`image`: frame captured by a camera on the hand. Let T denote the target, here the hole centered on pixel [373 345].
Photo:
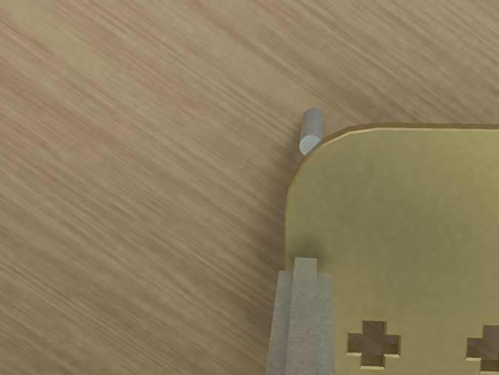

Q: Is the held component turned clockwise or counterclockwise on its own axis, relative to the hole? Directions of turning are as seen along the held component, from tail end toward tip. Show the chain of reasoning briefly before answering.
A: Across its tip, its midline runs from (282, 278) to (327, 281)
Matched to the hole, that would run from (282, 279) to (327, 281)
So it's rolled about 2° clockwise
So: clockwise

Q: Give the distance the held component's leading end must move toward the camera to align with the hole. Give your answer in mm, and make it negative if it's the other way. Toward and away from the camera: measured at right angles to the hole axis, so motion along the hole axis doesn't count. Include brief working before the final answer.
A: Tip at (304, 280), hole at (373, 345)
Gap along the axis ≈ 4.8 mm
Pushed straight in, it lands at (305, 269)
Its miss has a component of 77.5 px toward the camera
Scale that way ≈ 4.14 px/mm
Offset = 77.5 / 4.14 = 18.7 mm
So: -18.7

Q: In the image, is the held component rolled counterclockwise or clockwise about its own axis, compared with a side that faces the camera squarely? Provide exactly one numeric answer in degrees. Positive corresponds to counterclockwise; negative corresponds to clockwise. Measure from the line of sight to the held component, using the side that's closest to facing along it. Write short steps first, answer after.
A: Across its tip, its midline runs from (282, 278) to (327, 281)
Square to the camera, that would run from (282, 278) to (327, 281)
So it's rolled about 0°
So: 0

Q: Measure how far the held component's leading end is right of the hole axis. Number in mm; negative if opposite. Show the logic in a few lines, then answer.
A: Tip at (304, 280), hole at (373, 345)
Gap along the axis ≈ 4.8 mm
Pushed straight in, it lands at (305, 269)
Its miss has a component of 63.6 px left
Scale that way ≈ 4.58 px/mm
Offset = 63.6 / 4.58 = 13.9 mm
So: -13.9
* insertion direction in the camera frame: [0.08, -0.23, 0.97]
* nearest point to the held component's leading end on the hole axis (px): (375, 358)
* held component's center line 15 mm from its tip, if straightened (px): (302, 319)
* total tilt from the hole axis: 0 degrees
